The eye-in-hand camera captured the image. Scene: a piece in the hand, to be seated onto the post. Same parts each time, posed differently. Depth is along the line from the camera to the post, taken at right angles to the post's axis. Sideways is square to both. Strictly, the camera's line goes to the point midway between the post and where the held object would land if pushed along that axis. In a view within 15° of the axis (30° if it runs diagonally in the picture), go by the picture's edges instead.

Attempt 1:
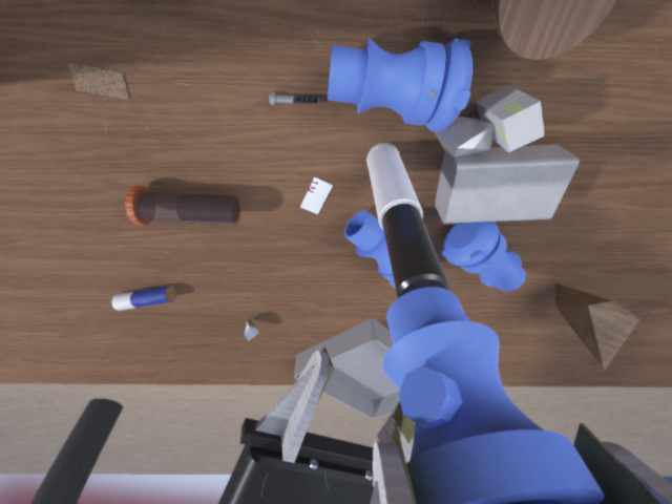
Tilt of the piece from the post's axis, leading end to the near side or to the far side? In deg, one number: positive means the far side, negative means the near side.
0
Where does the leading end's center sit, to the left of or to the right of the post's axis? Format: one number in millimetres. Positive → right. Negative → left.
-2
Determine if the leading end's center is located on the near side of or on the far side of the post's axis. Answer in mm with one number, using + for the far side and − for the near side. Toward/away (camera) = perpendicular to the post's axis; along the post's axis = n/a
-3
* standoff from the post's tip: 11 mm

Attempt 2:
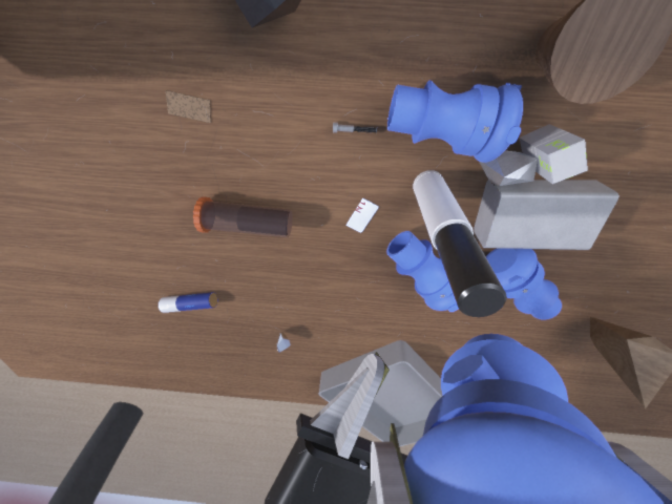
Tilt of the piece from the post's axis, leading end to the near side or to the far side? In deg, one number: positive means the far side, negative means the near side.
32
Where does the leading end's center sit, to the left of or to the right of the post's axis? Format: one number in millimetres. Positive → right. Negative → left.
-6
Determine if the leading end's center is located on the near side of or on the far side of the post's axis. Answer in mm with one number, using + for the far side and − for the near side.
8
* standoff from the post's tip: 26 mm

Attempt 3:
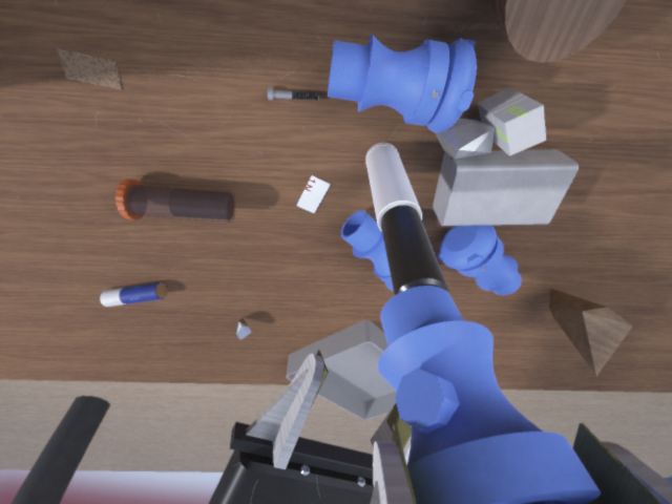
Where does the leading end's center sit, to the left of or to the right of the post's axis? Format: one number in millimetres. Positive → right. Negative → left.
-4
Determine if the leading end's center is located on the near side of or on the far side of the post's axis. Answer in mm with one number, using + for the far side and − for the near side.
-4
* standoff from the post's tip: 8 mm

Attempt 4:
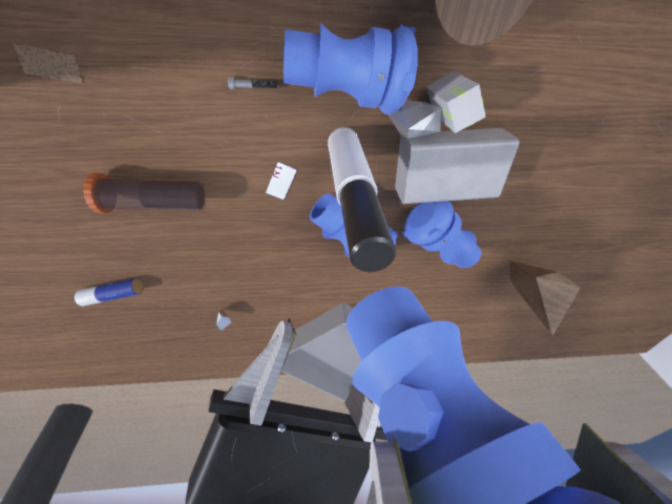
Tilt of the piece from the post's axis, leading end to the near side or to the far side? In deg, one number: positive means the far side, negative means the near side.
-5
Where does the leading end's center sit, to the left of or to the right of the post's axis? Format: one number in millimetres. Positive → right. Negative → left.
-3
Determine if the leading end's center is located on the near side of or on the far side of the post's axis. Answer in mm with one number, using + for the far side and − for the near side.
-2
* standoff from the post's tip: 32 mm

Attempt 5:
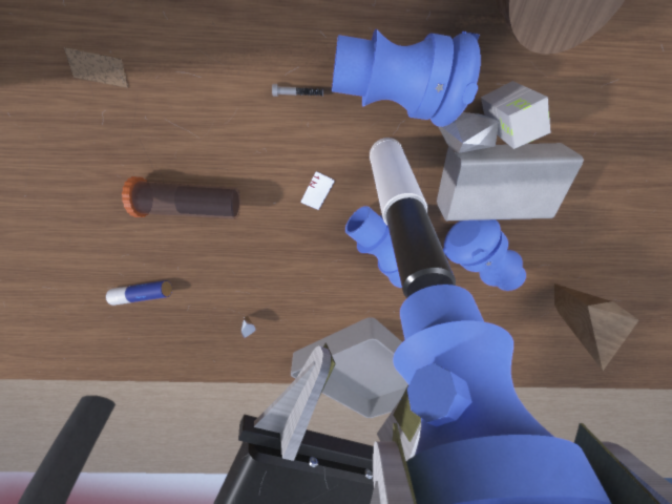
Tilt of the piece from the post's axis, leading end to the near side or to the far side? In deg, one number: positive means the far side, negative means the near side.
0
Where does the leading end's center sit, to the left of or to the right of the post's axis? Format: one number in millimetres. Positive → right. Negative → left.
0
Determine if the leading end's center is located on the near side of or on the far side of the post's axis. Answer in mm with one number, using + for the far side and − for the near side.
0
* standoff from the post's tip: 10 mm

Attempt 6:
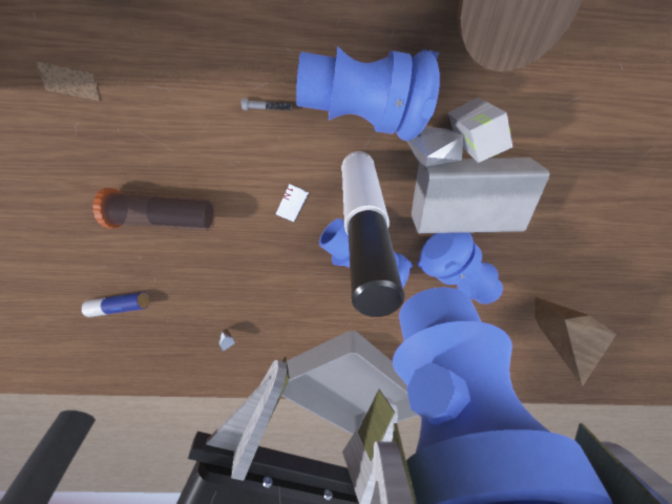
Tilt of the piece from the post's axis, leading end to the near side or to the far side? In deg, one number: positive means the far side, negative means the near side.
0
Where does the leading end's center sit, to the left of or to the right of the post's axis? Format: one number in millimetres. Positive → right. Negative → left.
21
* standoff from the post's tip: 6 mm

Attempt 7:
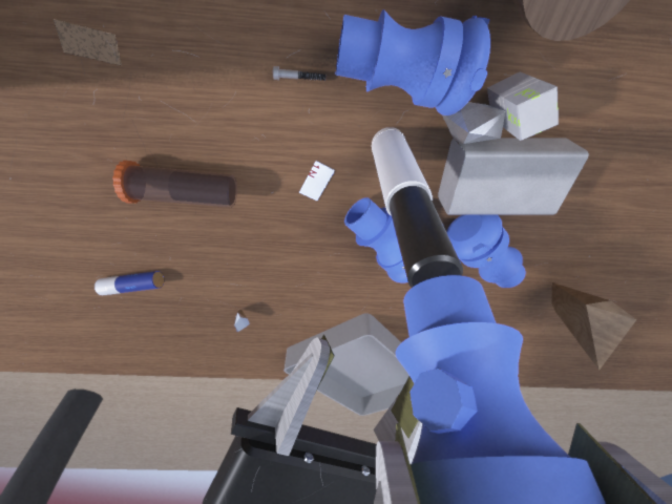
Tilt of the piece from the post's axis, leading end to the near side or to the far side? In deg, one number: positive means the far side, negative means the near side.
-8
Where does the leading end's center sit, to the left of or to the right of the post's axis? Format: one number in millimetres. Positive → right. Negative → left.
0
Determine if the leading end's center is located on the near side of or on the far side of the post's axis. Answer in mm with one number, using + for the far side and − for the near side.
-1
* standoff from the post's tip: 10 mm
